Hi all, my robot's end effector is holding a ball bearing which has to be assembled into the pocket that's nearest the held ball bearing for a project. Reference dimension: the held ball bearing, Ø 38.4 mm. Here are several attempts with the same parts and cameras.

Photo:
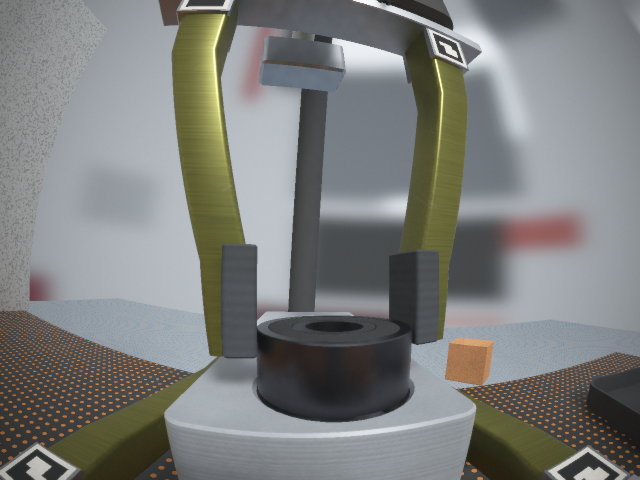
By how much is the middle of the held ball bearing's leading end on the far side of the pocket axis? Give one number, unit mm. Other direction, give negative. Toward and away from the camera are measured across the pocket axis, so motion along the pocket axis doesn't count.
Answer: 0.0

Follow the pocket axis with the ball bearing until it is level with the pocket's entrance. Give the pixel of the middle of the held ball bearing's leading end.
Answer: (333, 383)

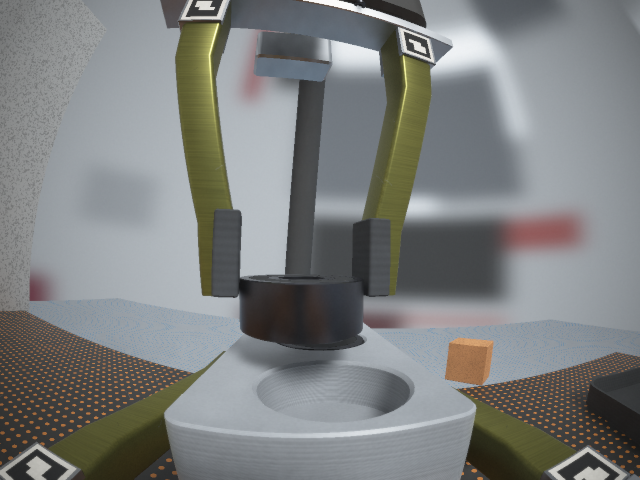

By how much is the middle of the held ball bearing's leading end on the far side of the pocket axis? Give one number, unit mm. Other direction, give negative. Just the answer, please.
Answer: +18.2

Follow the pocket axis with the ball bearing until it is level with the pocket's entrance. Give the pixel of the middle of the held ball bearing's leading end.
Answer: (301, 362)

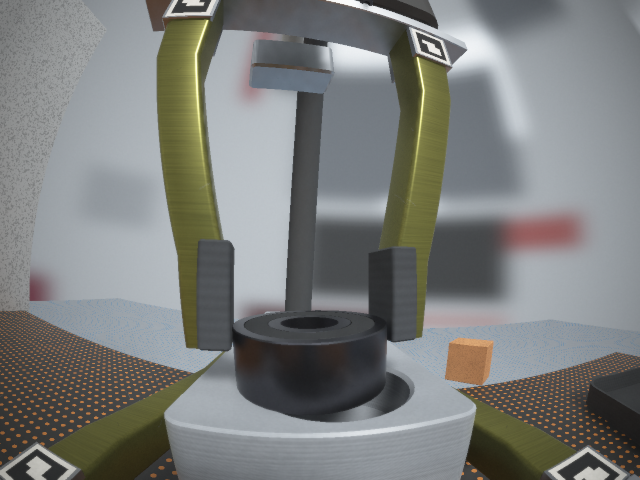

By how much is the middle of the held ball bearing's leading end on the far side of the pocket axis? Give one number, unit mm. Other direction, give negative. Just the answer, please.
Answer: +0.9

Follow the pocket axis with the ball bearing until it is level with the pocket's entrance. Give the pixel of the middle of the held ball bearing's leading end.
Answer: (310, 381)

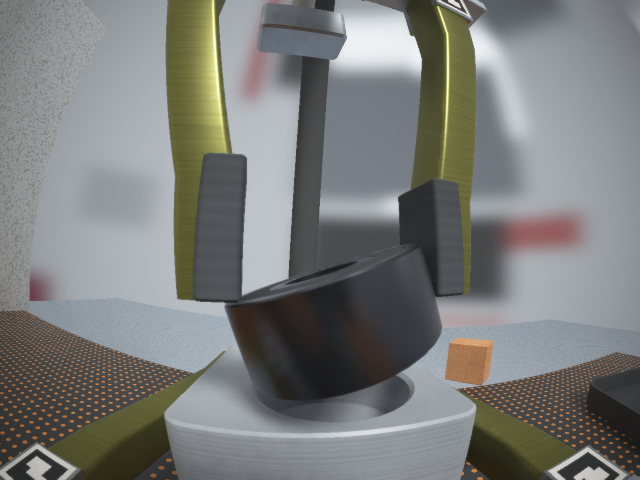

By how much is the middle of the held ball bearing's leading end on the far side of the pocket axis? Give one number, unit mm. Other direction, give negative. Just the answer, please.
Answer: -14.7

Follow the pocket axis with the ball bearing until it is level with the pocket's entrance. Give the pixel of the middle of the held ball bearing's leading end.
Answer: (343, 408)

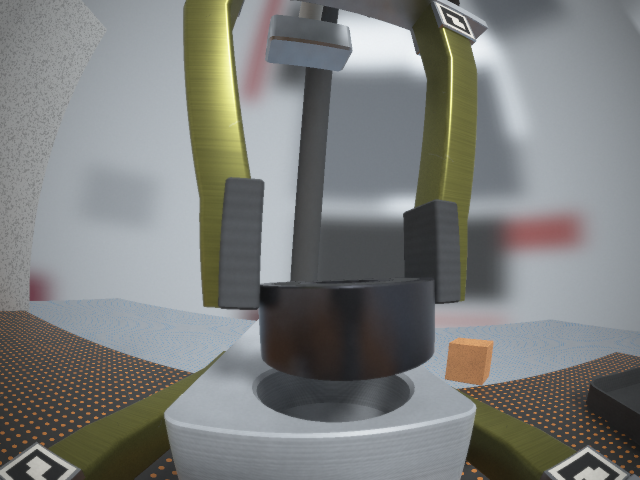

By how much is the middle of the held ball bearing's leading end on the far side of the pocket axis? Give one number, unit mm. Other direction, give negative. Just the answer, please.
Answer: -7.2

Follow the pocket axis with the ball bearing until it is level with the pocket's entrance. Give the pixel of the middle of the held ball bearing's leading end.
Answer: (346, 394)
